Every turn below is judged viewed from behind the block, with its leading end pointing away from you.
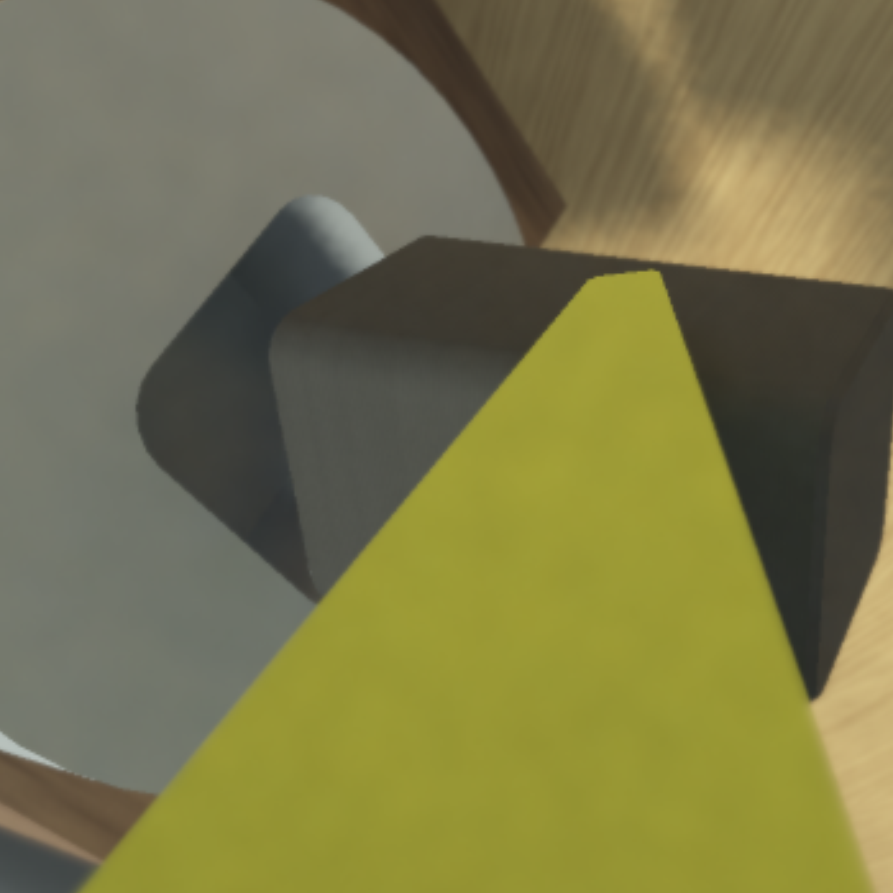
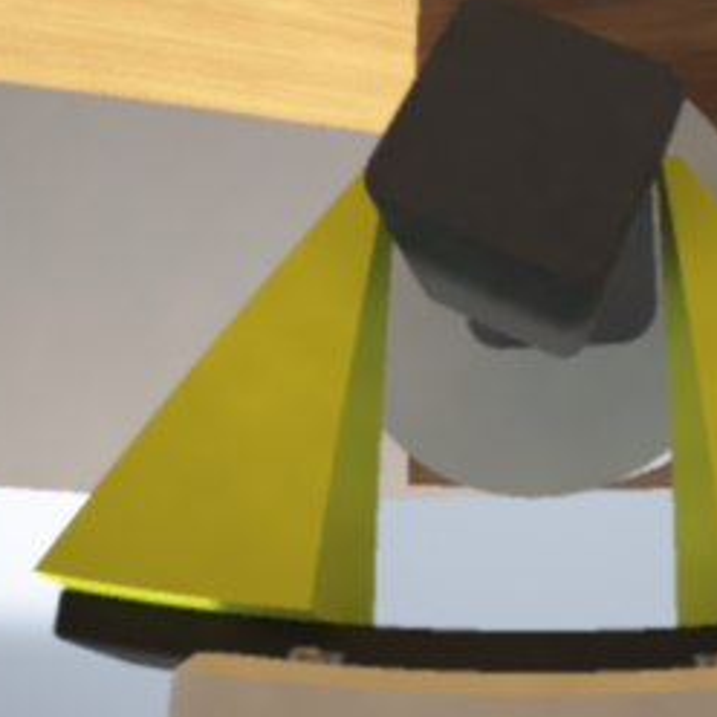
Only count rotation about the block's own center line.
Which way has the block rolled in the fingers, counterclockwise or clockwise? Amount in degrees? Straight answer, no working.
25° clockwise
